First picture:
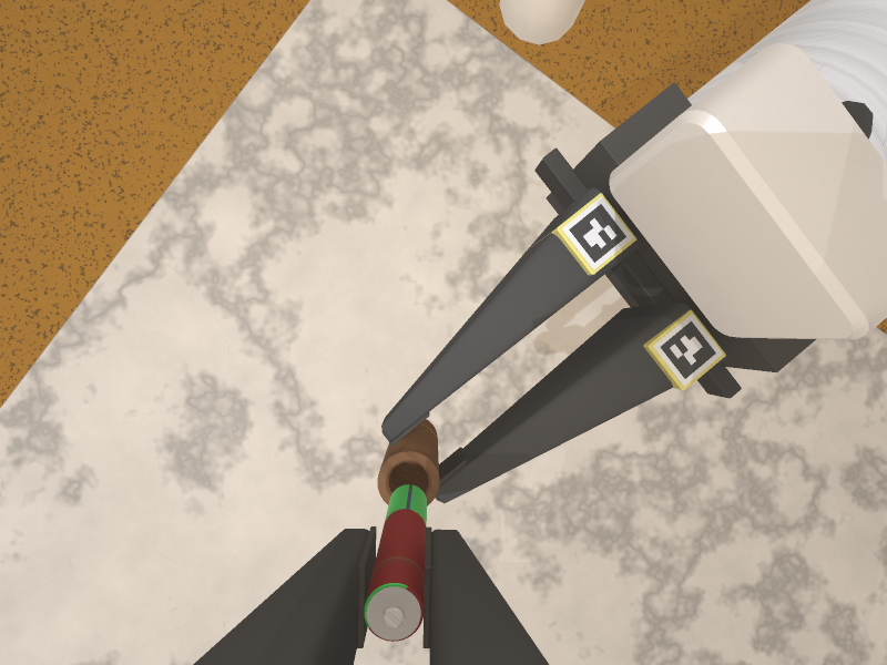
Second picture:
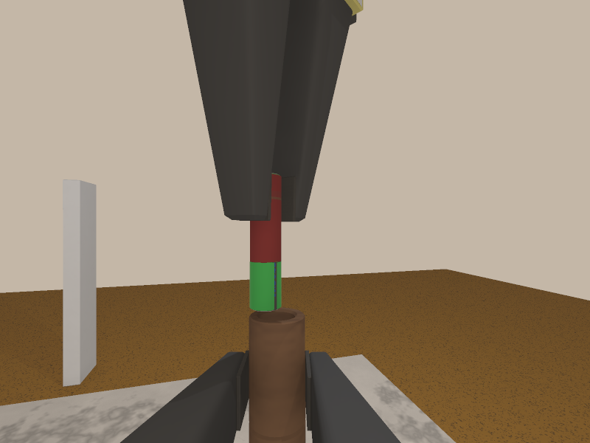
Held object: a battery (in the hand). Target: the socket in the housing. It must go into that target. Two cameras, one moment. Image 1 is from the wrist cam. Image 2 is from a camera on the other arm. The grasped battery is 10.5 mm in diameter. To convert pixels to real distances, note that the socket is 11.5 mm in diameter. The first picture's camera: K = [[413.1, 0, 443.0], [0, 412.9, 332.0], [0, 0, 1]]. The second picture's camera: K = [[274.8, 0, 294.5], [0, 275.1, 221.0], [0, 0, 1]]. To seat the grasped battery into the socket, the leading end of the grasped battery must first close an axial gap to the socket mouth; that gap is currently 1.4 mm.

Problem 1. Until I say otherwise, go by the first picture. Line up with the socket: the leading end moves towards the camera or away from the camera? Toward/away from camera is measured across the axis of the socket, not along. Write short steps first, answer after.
The first picture: leading end at (408, 502), socket at (408, 482)
The second picture: leading end at (265, 307), socket at (277, 314)
Let g be the gap along the axis, d the offset away from the first picture's camera, and s the offset to the right in the first picture
s ≈ 0.7 mm
In the first picture it looks 5.2 mm out along the axis: 0.38 g + 0.93 d - 0.01 s = 5.2
In the second picture it looks 2.3 mm out along the axis: 0.96 g + 0.21 d - 0.18 s = 2.3
Solving: g = 1.4 mm, d = 5.0 mm
=> towards

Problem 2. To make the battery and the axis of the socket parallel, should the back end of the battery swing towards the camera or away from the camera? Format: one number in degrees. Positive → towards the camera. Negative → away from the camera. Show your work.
If it were straight, the battery would be seen about 25° from end-on
It's seen about 24° from end-on
Its back end leans 25 - 24 = 1° towards the camera, so its leading end points away from the camera
=> -1
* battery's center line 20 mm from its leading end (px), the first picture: (403, 540)
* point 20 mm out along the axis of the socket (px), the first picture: (403, 516)
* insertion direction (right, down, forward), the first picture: [-0.03, -0.04, 1.00]
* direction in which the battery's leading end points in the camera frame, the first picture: [-0.03, -0.03, 1.00]
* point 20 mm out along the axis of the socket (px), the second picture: (276, 251)
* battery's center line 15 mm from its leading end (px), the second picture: (265, 261)
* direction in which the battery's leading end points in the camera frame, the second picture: [0.00, 1.00, -0.04]
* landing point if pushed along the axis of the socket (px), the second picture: (265, 311)
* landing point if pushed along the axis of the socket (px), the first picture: (408, 500)
